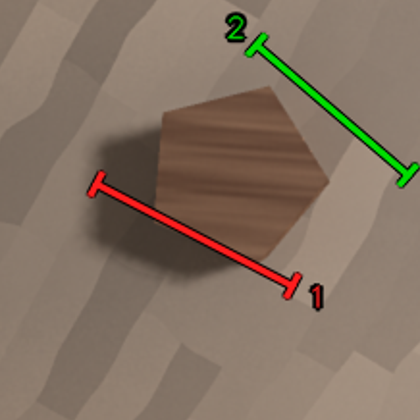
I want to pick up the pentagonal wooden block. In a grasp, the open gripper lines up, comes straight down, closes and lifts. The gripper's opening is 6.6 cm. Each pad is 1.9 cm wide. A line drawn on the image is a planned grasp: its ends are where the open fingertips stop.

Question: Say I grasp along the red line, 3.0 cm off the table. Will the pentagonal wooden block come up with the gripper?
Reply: No.
